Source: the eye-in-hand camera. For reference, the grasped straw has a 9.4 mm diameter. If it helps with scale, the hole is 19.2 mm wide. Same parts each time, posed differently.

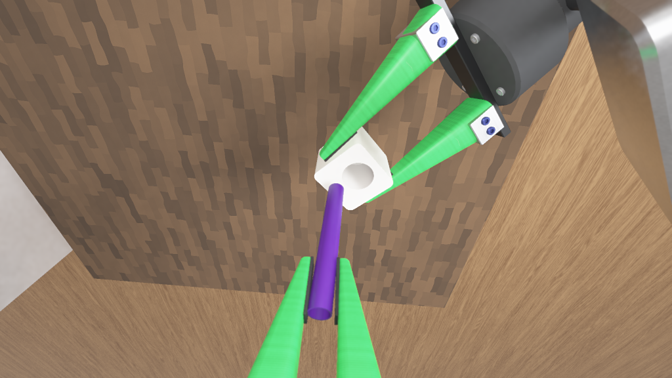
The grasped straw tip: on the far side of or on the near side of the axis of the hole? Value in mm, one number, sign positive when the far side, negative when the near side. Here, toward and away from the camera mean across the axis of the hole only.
5.6

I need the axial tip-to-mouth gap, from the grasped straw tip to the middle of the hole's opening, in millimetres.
5.1

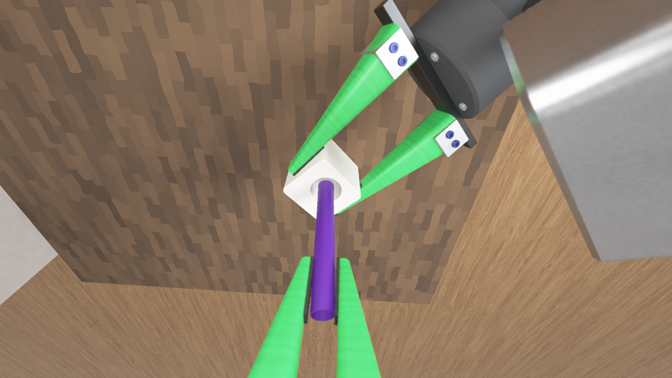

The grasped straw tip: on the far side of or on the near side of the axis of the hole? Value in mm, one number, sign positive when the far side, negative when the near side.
-4.8

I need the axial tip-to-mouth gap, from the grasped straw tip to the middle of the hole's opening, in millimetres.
2.3

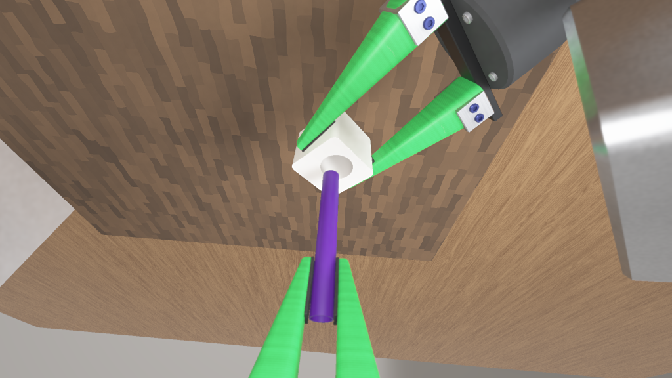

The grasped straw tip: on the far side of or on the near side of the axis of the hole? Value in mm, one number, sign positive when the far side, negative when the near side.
1.3

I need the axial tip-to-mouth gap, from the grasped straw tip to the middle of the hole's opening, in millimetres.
5.9

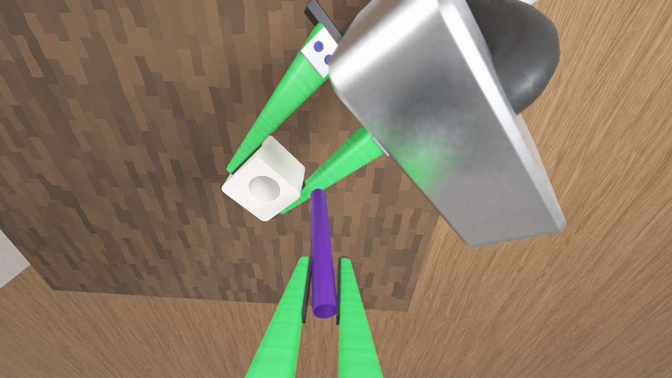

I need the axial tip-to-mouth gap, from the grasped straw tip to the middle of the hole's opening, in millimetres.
2.5
